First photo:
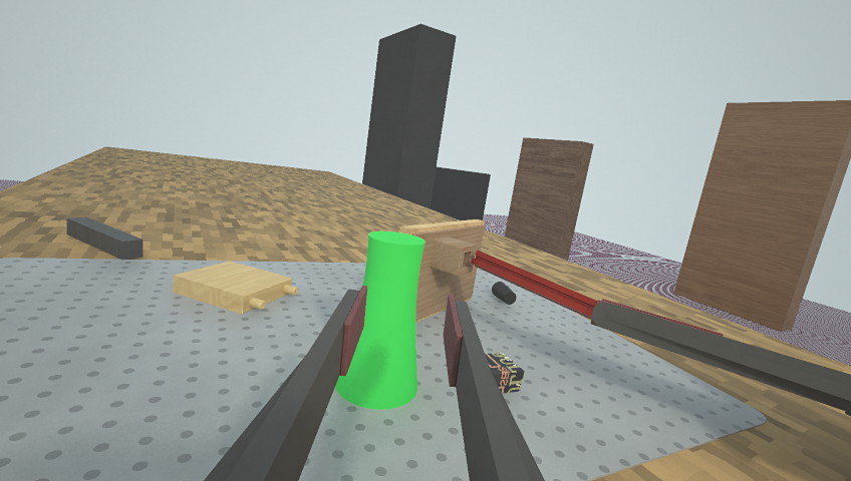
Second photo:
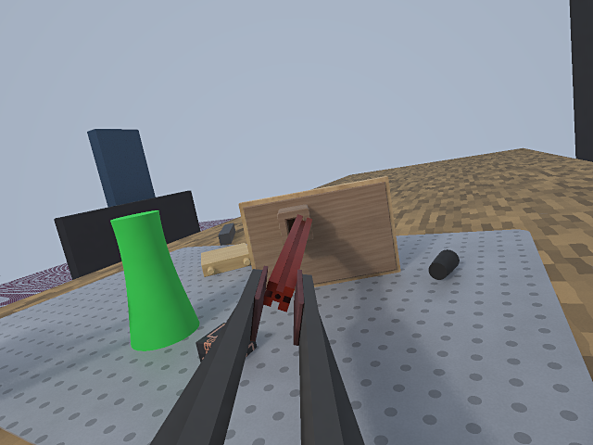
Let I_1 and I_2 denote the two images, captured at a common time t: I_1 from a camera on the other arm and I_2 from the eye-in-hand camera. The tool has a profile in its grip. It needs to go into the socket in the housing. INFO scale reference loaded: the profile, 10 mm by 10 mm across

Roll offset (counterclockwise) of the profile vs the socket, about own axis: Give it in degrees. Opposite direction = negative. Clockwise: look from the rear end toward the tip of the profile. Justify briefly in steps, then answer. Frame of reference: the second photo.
Across its tip, its midline runs from (295, 221) to (310, 226)
Matched to the socket, that would run from (295, 224) to (310, 222)
So it's rolled about 28° clockwise
Answer: -28

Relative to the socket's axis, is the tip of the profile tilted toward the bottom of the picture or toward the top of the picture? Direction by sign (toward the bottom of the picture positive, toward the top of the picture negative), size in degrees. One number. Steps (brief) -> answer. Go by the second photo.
Tip at (302, 223)
50 mm back along its center line: (293, 250)
If it were straight, that would be at (305, 241)
The difference has a component of 9.8 px toward the bottom of the picture
At about 1.95 px/mm, that's 9.8 / 1.95 = 5.0 mm
Its rear end leans asin(5.0 / 50) = 6° that way, so its tip points toward the top of the picture
Answer: -6

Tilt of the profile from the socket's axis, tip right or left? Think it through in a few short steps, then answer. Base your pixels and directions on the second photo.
Tip at (302, 223)
50 mm back along its center line: (293, 250)
If it were straight, that would be at (305, 241)
The difference has a component of 11.6 px left
At about 2.0 px/mm, that's 11.6 / 2.0 = 5.8 mm
Its rear end leans asin(5.8 / 50) = 7° that way, so its tip points right
Answer: right

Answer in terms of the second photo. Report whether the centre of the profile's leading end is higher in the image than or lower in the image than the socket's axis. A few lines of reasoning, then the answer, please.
Tip at (302, 223), socket at (295, 226)
Gap along the axis ≈ 4.4 mm
Pushed straight in, it lands at (302, 222)
Its miss has a component of 4.0 px toward the top of the picture
Scale that way ≈ 1.51 px/mm
Offset = 4.0 / 1.51 = 2.6 mm
Answer: higher
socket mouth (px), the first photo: (467, 260)
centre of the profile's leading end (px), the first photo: (476, 258)
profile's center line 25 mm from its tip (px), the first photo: (506, 271)
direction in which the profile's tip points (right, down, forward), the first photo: [-0.72, -0.32, 0.62]
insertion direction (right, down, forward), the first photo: [-0.82, -0.23, 0.53]
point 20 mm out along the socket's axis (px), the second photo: (295, 232)
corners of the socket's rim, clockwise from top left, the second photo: (286, 220), (301, 217), (304, 232), (289, 235)
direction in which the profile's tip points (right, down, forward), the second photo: [0.10, -0.27, 0.96]
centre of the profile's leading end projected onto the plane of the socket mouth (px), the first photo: (471, 257)

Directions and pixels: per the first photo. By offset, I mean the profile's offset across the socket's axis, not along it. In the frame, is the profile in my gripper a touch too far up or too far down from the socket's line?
up
